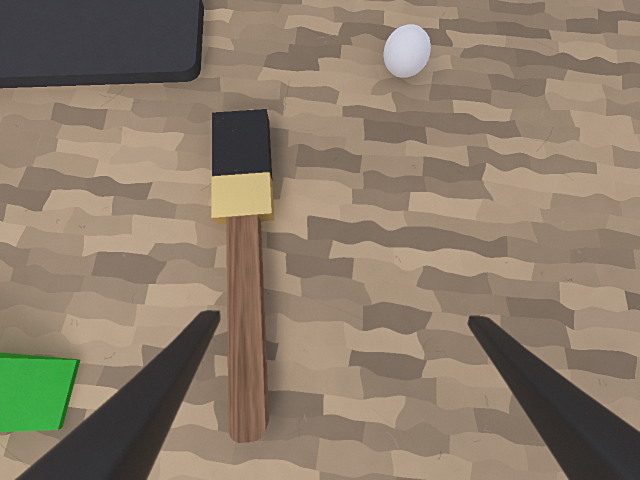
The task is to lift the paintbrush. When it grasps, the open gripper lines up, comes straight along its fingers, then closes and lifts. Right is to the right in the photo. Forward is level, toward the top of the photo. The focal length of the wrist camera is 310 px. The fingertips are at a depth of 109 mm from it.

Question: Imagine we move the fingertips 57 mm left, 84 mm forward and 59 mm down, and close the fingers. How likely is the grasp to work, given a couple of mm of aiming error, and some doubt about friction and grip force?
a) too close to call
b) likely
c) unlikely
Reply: a

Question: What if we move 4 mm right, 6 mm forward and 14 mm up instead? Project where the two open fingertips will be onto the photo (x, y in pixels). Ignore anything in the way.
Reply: (223, 294) and (500, 300)

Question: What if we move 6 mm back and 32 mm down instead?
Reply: (240, 331) and (435, 335)

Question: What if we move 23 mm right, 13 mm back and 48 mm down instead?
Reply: (295, 345) and (472, 348)

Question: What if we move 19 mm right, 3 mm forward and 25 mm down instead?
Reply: (282, 309) and (483, 313)

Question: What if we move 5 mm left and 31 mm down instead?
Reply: (229, 316) and (424, 320)

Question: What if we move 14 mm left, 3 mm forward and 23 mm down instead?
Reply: (204, 308) and (409, 312)

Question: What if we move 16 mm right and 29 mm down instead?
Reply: (276, 316) and (472, 320)
